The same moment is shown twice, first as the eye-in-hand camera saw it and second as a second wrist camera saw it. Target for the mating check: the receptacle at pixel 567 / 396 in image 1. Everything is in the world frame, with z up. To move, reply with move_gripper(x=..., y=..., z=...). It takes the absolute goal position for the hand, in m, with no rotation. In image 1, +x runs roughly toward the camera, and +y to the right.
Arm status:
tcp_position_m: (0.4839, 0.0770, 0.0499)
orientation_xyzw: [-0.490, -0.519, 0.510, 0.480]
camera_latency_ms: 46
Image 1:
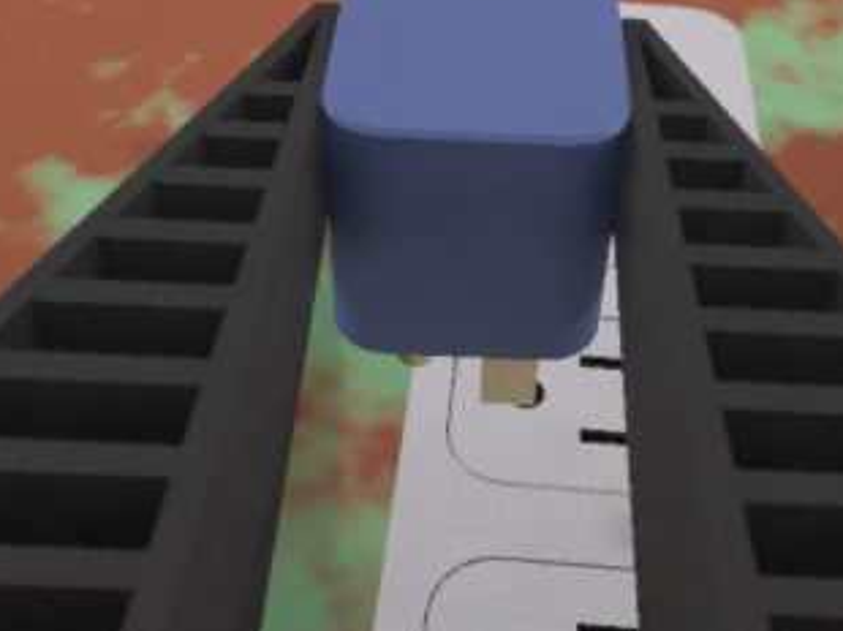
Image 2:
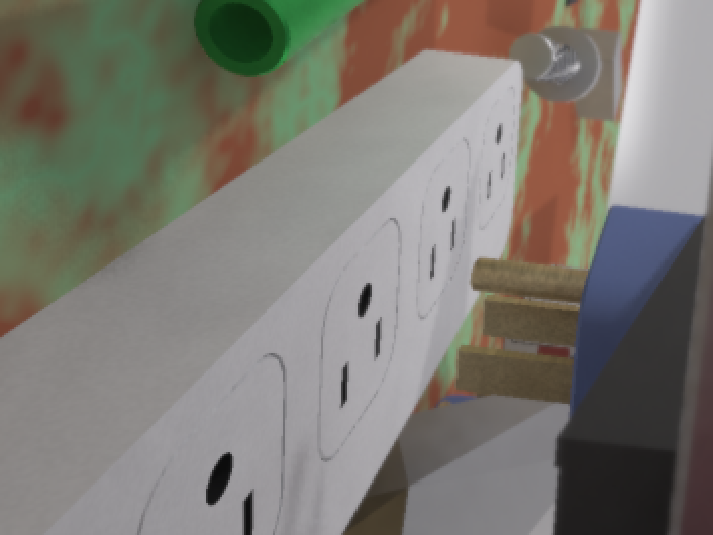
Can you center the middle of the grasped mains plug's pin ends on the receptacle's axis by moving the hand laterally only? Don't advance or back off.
move_gripper(x=0.4720, y=0.0909, z=0.0499)
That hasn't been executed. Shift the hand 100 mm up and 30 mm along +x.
move_gripper(x=0.5139, y=0.0770, z=0.1499)
